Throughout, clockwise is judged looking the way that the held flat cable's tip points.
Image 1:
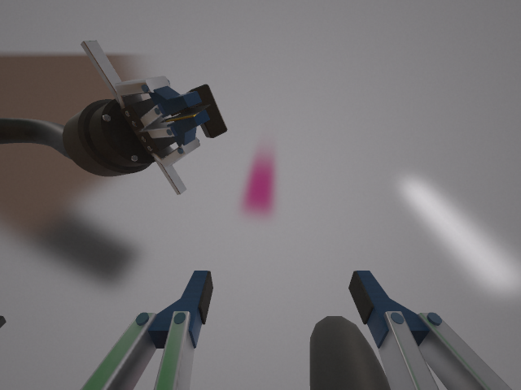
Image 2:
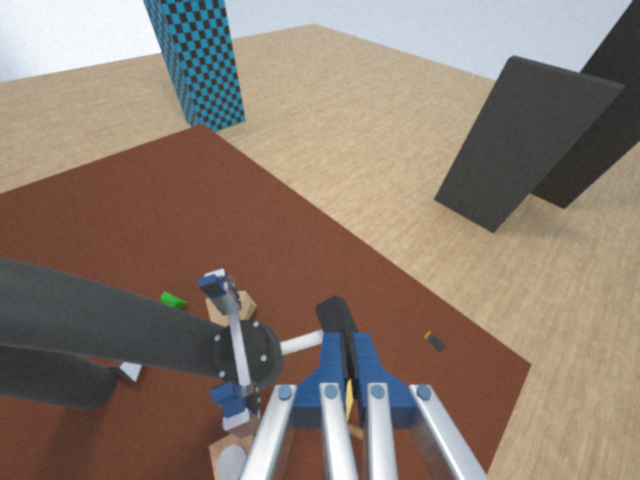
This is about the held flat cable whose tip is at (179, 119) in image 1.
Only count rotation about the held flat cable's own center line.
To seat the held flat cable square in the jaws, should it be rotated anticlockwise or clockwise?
clockwise
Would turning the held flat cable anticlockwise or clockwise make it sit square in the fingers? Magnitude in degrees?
9° clockwise
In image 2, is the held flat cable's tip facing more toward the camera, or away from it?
away
